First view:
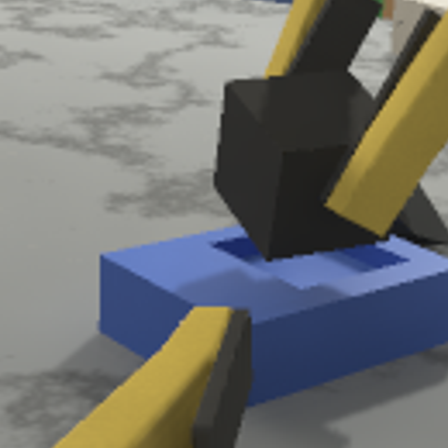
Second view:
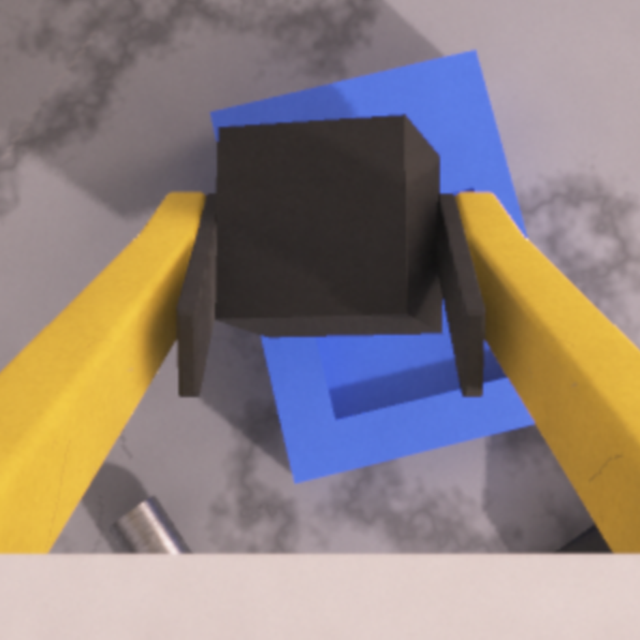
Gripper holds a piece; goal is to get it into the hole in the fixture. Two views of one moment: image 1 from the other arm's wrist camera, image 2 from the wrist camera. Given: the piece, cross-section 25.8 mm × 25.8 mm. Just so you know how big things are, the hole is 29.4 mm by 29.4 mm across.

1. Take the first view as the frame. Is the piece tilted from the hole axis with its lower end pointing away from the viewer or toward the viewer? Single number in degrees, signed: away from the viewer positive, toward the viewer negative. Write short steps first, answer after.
If it were straight, the piece would be seen about 72° from end-on
It's seen about 57° from end-on
Its tail end leans 72 - 57 = 15° toward the viewer, so its lower end points away from the viewer
Final answer: +15
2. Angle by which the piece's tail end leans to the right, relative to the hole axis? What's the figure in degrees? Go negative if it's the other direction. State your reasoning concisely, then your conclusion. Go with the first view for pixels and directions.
Lower end at [300, 213]
20 mm back along its center line: [314, 124]
If it were straight, that would be at [306, 113]
The difference has a component of 9.1 px to the right
At about 5.36 px/mm, that's 9.1 / 5.36 = 1.7 mm
Its tail end leans asin(1.7 / 20) = 5° that way, so its lower end points to the left
Final answer: +5
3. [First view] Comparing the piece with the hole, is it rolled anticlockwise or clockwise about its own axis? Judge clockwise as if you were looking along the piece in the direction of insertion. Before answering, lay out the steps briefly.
Across its lower end, its midline runs from [238, 223] to [358, 205]
Matched to the hole, that would run from [246, 231] to [350, 197]
So it's rolled about 14° clockwise
Final answer: clockwise
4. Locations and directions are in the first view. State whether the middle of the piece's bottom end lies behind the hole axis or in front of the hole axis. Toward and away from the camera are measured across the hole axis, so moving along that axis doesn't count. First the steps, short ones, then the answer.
Lower end at [300, 213], hole at [309, 252]
Gap along the axis ≈ 11.5 mm
Pushed straight in, it lands at [296, 269]
Its miss has a component of 18.0 px toward the viewer
Scale that way ≈ 1.73 px/mm
Offset = 18.0 / 1.73 = 10.4 mm
Final answer: in front
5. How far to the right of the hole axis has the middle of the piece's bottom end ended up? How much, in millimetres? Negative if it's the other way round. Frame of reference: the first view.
-2.3
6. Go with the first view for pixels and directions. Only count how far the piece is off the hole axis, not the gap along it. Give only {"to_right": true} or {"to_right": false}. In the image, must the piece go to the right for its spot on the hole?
{"to_right": true}
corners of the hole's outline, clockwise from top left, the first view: [207, 244], [316, 220], [411, 260], [301, 289]
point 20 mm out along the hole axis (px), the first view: [315, 158]
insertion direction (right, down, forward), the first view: [-0.08, 0.94, 0.32]
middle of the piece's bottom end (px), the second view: [354, 247]
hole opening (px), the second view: [405, 301]
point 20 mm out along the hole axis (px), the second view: [413, 289]
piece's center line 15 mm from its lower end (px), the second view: [326, 228]
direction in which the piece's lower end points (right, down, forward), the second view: [0.27, 0.25, 0.93]
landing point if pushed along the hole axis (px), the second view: [353, 256]
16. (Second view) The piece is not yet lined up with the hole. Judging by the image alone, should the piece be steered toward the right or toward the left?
Toward the right
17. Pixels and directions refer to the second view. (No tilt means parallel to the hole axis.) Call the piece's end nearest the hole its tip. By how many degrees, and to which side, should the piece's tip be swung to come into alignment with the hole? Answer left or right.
16 degrees, left
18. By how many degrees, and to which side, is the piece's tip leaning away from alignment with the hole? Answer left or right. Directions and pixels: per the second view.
16 degrees, right
